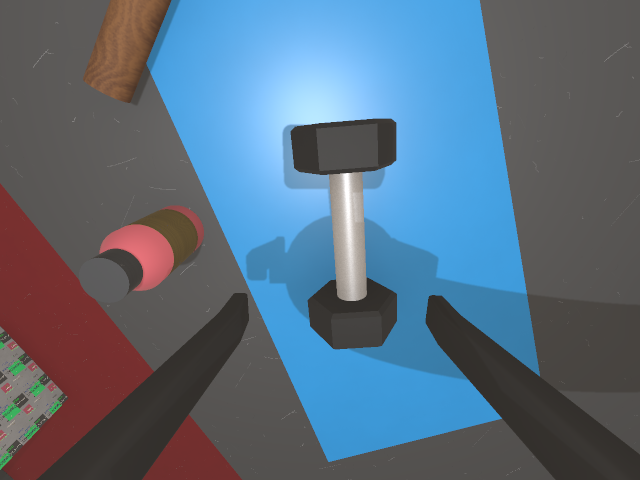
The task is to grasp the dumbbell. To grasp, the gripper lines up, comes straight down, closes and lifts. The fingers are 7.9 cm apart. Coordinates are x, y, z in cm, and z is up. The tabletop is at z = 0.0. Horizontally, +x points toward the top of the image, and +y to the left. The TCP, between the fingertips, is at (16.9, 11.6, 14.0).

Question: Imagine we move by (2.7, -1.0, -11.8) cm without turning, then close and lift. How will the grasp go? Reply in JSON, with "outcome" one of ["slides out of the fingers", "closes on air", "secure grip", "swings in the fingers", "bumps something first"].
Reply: {"outcome": "swings in the fingers"}

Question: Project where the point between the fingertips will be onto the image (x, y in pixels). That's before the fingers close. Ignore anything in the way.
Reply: (343, 198)

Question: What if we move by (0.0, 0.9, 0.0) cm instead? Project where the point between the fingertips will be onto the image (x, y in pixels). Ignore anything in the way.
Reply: (317, 308)

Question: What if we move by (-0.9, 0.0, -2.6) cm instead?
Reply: (334, 298)

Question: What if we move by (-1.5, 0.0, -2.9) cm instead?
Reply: (334, 305)

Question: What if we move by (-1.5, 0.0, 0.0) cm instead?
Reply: (337, 338)
